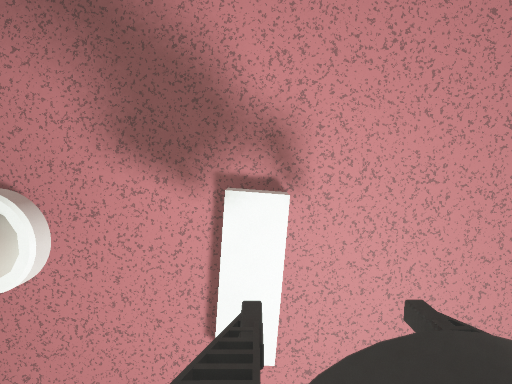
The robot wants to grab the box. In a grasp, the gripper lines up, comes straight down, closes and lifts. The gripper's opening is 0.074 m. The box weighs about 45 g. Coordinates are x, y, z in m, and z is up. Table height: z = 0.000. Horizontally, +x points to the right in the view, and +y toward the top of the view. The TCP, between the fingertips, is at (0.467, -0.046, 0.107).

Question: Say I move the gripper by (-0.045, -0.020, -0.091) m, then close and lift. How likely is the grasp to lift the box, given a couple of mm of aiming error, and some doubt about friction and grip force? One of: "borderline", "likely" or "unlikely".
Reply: likely

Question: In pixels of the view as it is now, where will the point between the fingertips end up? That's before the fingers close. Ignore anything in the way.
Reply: (249, 276)

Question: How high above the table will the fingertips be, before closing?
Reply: 0.016 m

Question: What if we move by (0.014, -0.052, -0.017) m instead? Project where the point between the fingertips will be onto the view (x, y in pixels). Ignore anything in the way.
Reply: (344, 376)

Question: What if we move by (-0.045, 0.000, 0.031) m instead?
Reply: (243, 350)

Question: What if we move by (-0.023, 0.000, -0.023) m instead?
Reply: (283, 290)

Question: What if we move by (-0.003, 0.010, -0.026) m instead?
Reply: (317, 271)
